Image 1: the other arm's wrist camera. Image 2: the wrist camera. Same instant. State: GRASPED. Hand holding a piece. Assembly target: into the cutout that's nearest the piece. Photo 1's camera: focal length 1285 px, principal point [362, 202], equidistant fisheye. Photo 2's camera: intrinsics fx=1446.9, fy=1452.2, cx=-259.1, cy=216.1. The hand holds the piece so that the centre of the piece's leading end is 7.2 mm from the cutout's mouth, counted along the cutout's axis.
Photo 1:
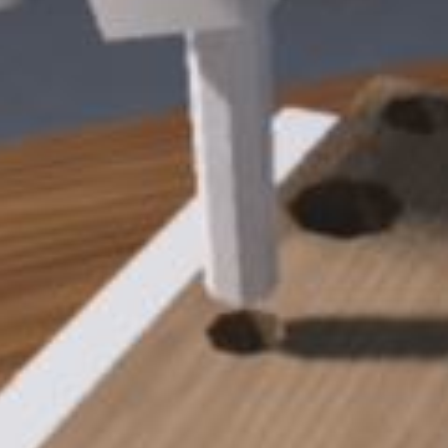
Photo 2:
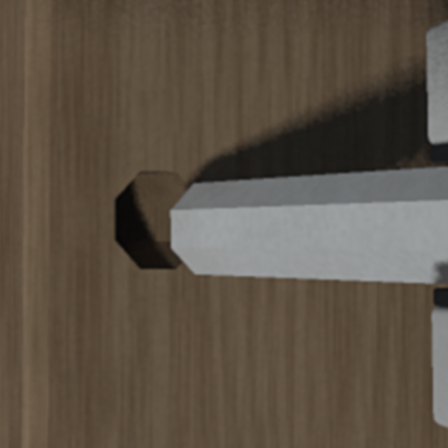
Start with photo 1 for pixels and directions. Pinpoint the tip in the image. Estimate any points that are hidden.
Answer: [242, 288]

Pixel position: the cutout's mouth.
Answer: [245, 331]

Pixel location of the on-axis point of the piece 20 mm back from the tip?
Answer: [234, 139]

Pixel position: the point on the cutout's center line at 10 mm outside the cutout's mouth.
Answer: [241, 263]

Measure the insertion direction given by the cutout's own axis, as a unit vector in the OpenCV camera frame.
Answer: [0.00, 0.86, 0.52]

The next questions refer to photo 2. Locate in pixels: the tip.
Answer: [206, 228]

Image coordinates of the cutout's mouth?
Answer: [158, 220]

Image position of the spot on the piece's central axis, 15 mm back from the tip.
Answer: [314, 227]

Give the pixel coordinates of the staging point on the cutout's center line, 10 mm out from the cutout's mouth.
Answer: [220, 218]

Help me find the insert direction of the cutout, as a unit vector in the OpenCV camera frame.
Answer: [-0.27, 0.02, 0.96]

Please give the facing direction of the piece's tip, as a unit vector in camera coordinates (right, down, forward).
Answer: [-0.27, 0.02, 0.96]

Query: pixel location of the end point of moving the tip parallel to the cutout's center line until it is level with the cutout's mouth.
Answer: [163, 229]

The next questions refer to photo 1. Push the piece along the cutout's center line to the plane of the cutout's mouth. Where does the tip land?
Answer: [245, 336]

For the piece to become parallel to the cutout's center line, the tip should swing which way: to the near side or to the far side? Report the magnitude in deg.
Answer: 0 degrees

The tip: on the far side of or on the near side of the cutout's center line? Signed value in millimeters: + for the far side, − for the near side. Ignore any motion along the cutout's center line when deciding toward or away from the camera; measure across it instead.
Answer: -1.0
